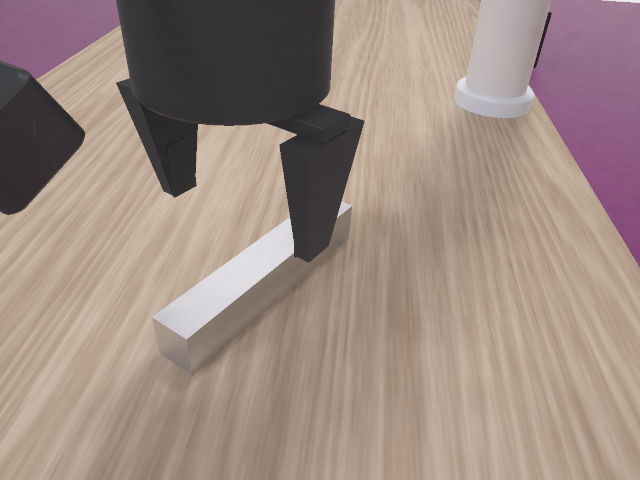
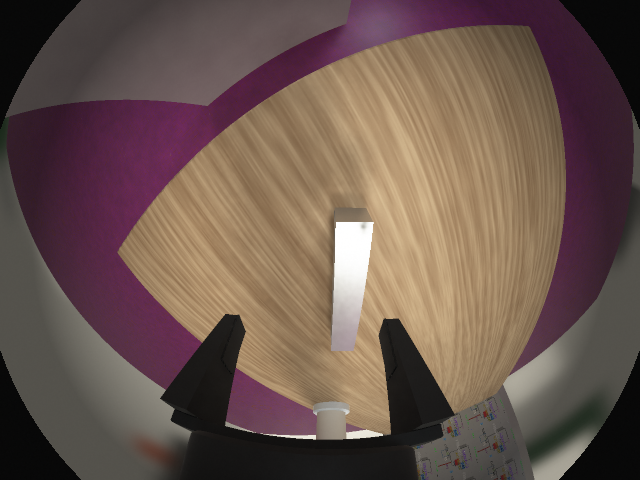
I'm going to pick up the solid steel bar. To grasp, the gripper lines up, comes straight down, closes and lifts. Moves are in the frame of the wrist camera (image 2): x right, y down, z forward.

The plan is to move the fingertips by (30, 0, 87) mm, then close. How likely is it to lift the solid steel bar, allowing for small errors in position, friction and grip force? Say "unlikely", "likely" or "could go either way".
likely
